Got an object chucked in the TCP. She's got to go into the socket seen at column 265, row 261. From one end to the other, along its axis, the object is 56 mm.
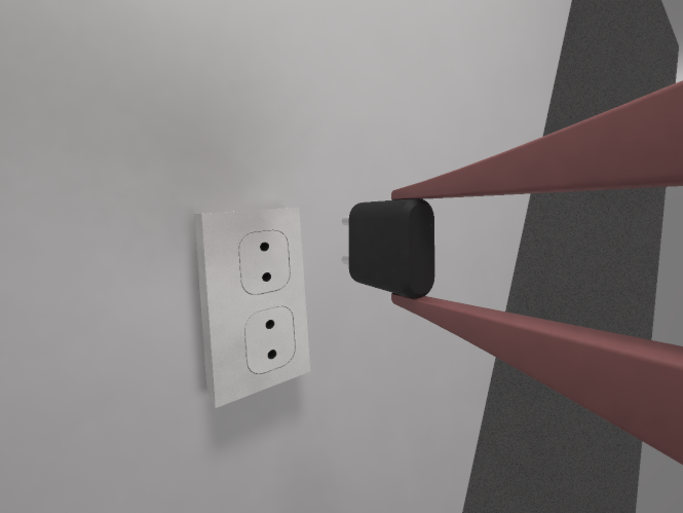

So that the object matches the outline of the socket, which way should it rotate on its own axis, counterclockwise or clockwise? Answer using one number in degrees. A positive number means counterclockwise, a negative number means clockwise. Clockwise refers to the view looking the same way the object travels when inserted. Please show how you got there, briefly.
Across its tip, its midline runs from (345, 263) to (345, 216)
Matched to the socket, that would run from (346, 263) to (343, 216)
So it's rolled about 5° clockwise
Answer: +5
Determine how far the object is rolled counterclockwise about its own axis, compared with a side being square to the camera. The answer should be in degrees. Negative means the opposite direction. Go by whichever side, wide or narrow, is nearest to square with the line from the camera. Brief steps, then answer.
Across its tip, its midline runs from (345, 263) to (345, 216)
Square to the camera, that would run from (342, 263) to (347, 217)
So it's rolled about 8° counterclockwise
Answer: +8
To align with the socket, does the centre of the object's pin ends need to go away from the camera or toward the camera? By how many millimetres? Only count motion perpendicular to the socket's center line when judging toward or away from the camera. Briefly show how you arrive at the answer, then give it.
Tip at (345, 240), socket at (265, 261)
Gap along the axis ≈ 68.9 mm
Pushed straight in, it lands at (289, 234)
Its miss has a component of 17.1 px away from the camera
Scale that way ≈ 1.5 px/mm
Offset = 17.1 / 1.5 = 11.4 mm
Answer: toward, 11.4 mm
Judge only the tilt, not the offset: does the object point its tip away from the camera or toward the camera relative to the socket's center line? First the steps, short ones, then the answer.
Tip at (345, 240)
50 mm back along its center line: (410, 247)
If it were straight, that would be at (414, 246)
The difference has a component of 4.0 px toward the camera
At about 1.96 px/mm, that's 4.0 / 1.96 = 2.0 mm
Its back end leans asin(2.0 / 50) = 2° that way, so its tip points away from the camera
Answer: away
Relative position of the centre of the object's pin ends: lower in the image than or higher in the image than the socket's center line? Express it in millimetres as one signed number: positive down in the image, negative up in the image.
-19.4
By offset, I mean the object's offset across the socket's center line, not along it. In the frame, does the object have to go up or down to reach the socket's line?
It has to go down in the frame.
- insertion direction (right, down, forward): [-0.61, 0.03, 0.80]
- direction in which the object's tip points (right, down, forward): [-0.57, 0.03, 0.82]
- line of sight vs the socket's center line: 20 deg
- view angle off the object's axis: 30 deg
